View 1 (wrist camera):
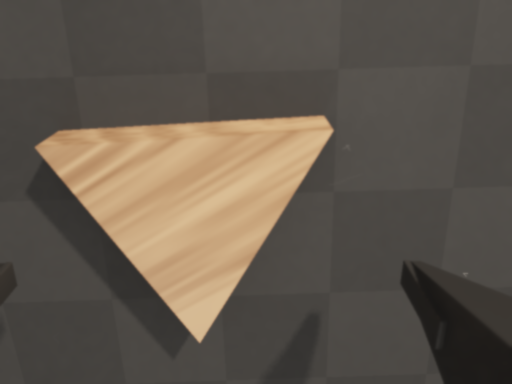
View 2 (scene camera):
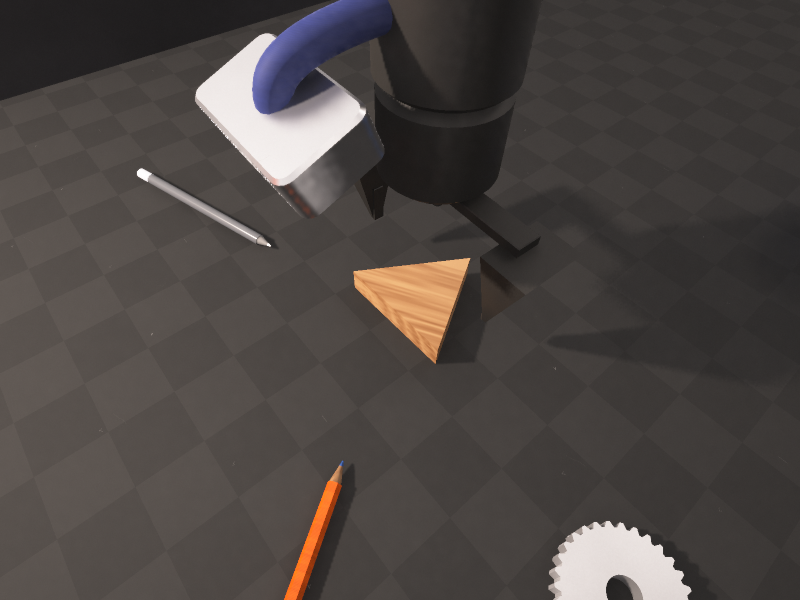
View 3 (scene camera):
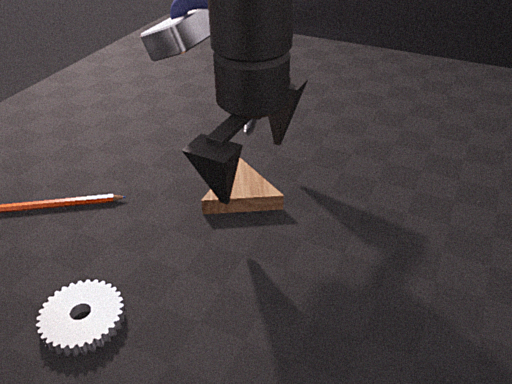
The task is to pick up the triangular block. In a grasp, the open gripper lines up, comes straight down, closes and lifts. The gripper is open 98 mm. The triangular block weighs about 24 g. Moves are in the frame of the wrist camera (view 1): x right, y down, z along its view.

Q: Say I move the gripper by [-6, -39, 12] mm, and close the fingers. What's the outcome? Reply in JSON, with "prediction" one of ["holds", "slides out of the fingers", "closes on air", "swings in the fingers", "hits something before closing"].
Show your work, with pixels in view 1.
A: Open fingertips: [16, 126] and [367, 125]
Their height above the table: 3 mm
Way in: clear.
The fingers overlap it by 13 mm from their tips.
Width at the pads: 75 mm
Once gripped, the pads press on it head-on.
Weight: about 24 g
Center of mass: [193, 203], 21 mm horizontally from the middle of where it's gripped
The pads can hold that.
Answer: {"prediction": "holds"}
